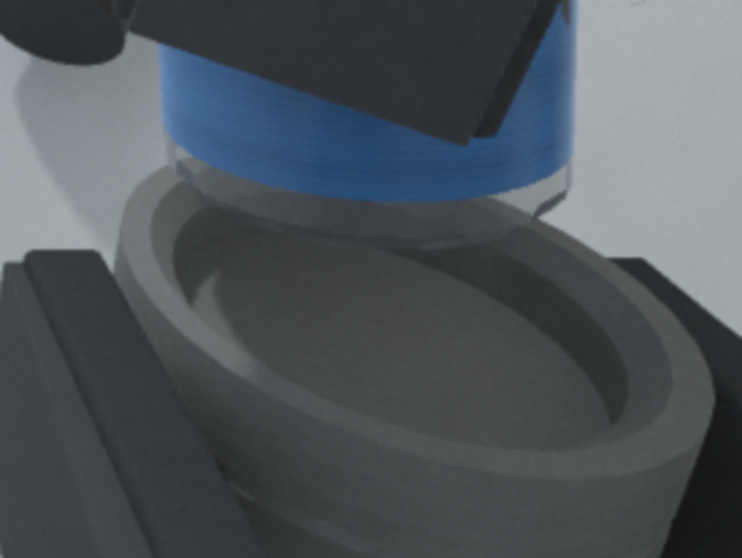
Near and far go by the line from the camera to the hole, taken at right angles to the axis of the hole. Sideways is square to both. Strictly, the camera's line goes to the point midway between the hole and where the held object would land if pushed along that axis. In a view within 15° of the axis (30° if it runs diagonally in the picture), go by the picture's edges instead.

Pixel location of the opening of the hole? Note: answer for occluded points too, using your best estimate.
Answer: x=390, y=281
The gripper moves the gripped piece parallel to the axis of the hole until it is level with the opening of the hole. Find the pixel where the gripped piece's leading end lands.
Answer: x=341, y=231
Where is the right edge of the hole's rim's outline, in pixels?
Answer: x=636, y=360
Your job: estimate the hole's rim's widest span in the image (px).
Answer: 480 px
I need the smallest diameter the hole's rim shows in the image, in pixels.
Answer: 208 px
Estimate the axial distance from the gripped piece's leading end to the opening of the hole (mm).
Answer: 5 mm
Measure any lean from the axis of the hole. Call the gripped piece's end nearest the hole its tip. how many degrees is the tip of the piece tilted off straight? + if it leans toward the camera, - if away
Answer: +2°
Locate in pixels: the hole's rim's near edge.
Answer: x=365, y=397
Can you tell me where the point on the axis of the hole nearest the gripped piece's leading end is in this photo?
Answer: x=404, y=223
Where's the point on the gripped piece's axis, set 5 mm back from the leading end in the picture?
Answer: x=353, y=116
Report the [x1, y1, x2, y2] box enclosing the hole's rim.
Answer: [176, 173, 636, 427]
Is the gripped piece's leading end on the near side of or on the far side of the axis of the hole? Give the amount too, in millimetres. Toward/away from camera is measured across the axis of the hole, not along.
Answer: Far side, 5 mm
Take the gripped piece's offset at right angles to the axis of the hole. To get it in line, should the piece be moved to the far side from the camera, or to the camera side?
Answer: To the camera side, 5 mm.
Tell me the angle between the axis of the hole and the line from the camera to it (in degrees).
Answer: 59°
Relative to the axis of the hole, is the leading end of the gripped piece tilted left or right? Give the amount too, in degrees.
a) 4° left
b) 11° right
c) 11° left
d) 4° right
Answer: b
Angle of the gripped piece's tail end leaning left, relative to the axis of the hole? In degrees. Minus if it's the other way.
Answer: 11
